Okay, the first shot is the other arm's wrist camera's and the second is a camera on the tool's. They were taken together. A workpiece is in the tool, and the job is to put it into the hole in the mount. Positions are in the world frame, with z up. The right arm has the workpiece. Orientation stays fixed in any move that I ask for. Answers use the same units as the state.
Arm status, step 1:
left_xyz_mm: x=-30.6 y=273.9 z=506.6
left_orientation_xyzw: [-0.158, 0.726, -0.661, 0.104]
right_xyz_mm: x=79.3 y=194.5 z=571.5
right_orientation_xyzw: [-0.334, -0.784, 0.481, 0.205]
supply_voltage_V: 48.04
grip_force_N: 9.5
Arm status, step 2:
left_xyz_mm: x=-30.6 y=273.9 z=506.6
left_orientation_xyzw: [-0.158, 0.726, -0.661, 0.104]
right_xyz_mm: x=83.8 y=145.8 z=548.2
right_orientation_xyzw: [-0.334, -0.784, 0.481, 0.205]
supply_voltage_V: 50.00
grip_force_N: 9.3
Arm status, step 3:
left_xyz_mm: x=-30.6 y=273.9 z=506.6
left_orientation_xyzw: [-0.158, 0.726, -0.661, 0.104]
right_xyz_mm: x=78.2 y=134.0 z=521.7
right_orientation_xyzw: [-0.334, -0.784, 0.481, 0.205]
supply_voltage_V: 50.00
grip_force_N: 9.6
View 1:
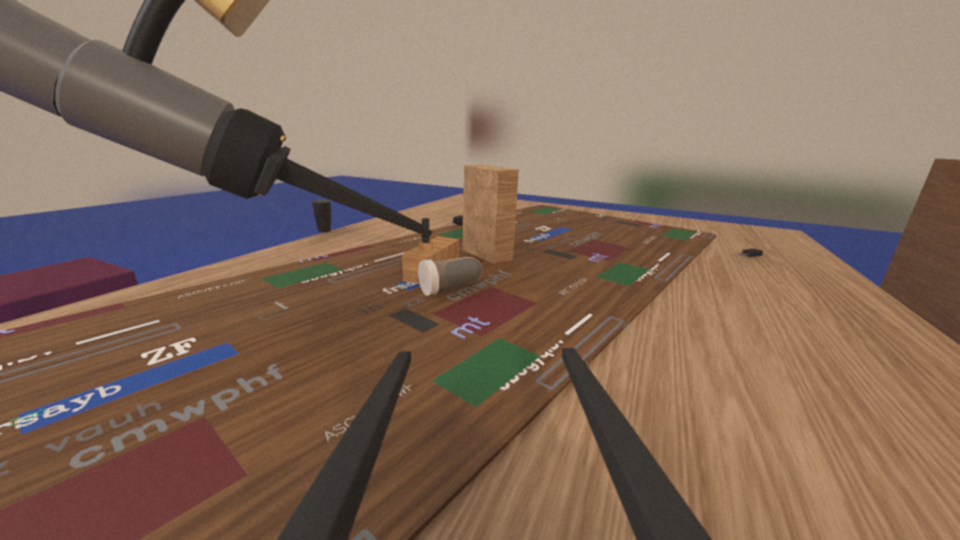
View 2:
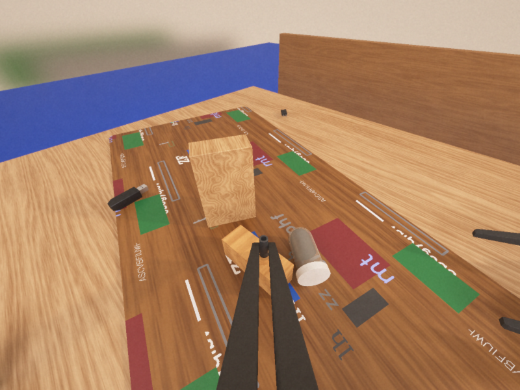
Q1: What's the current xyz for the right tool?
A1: x=78.2 y=134.0 z=521.7
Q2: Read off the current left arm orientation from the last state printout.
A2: [-0.158, 0.726, -0.661, 0.104]
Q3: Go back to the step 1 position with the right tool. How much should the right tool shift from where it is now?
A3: x=1.1 y=60.5 z=49.8
